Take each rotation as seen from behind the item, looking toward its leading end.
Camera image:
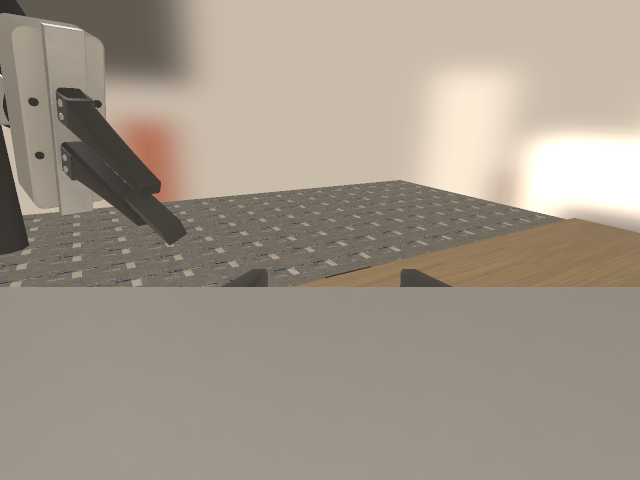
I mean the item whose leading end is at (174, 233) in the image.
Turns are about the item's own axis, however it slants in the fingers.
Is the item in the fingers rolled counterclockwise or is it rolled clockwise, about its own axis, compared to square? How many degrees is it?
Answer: 27.6 degrees clockwise
